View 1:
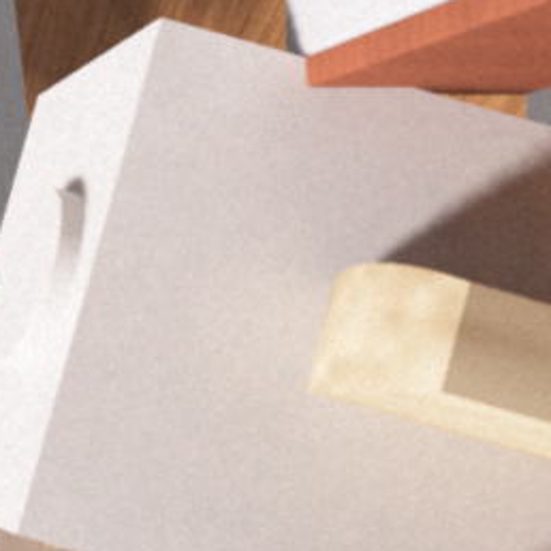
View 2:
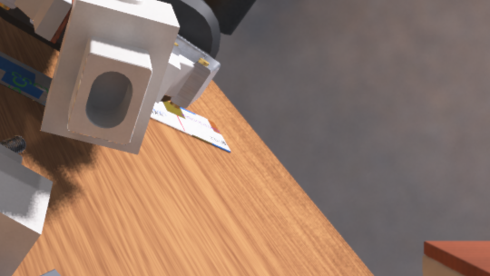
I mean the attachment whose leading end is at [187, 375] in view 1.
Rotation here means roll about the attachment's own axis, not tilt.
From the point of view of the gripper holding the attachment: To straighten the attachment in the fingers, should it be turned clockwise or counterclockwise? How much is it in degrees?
Counterclockwise, 16°
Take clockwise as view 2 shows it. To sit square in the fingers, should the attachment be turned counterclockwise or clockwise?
Clockwise
